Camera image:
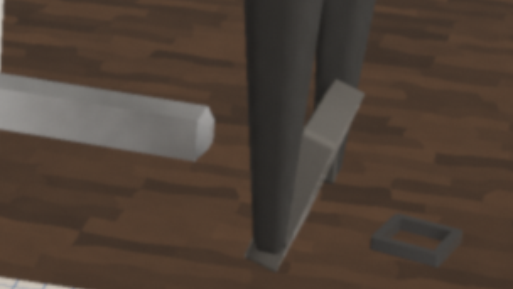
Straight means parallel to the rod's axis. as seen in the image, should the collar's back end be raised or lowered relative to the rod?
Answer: it should be raised.

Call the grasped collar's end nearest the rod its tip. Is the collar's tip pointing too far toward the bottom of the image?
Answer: No

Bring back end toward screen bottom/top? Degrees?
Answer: Toward screen top, 17°

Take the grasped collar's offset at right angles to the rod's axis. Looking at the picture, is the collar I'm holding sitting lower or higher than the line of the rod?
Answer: lower

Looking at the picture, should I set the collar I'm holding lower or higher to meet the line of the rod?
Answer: higher

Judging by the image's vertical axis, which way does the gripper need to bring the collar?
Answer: Up

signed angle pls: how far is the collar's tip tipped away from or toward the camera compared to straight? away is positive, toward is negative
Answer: -6°

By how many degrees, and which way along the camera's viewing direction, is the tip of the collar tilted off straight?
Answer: 6° toward the camera
